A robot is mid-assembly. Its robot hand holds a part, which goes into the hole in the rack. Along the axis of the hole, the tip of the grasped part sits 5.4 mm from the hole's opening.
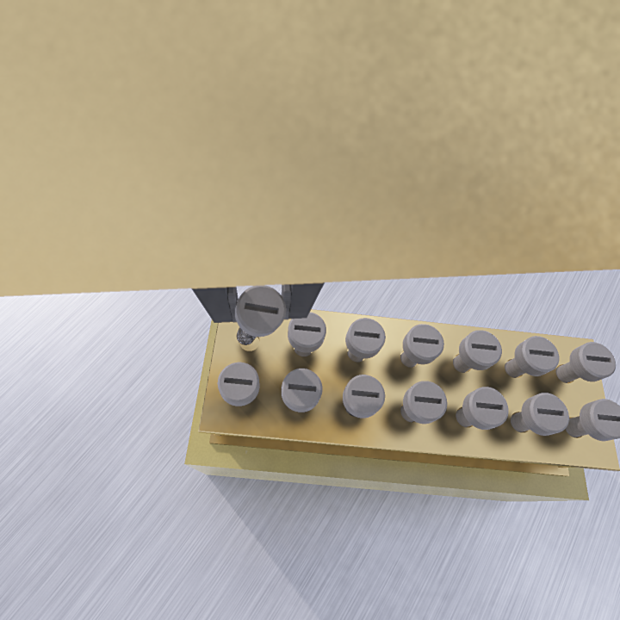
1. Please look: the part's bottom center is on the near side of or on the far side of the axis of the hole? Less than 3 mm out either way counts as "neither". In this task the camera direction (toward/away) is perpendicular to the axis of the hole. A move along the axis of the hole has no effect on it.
neither

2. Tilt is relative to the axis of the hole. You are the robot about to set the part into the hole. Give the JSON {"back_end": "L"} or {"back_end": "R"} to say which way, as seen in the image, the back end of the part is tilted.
{"back_end": "R"}

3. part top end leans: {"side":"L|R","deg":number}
{"side":"R","deg":6}

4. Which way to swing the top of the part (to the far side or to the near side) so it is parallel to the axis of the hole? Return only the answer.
far side

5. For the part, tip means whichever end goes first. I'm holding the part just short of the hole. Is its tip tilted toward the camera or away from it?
Away from the camera.

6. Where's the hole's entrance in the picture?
(249, 341)

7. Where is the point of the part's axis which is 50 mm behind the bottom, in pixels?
(259, 312)

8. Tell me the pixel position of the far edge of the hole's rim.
(248, 332)

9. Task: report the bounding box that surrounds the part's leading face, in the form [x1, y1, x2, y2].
[236, 327, 254, 345]

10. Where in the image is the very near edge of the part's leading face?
(246, 345)

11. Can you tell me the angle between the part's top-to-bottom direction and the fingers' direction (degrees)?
14°

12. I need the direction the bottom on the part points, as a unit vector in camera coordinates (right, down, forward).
[-0.23, 0.21, 0.95]

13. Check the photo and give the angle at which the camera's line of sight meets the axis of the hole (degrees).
20°

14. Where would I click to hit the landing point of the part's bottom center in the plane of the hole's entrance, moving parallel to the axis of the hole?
(246, 340)

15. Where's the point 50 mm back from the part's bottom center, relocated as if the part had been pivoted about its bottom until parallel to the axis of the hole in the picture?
(237, 281)

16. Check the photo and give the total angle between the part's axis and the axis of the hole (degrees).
14°
